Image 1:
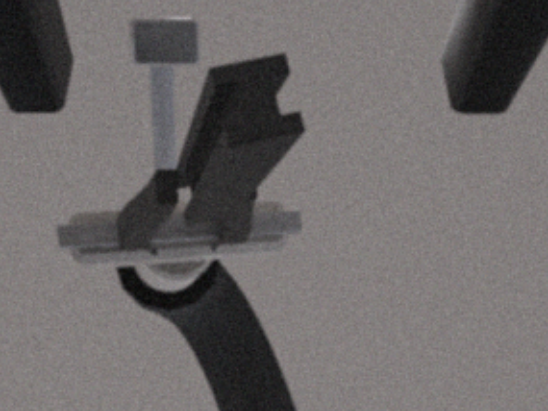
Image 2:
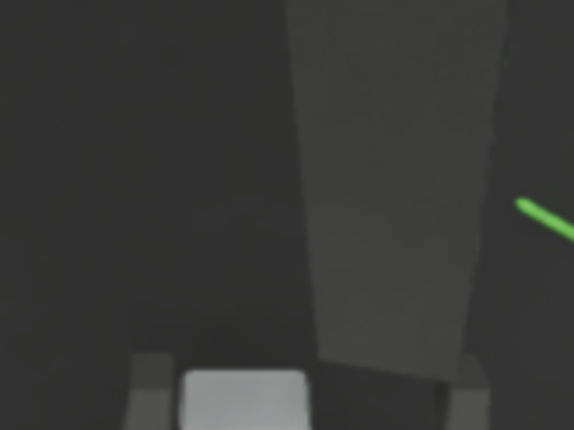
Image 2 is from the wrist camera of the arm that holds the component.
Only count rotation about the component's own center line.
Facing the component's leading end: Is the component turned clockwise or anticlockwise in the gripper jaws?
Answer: Anticlockwise
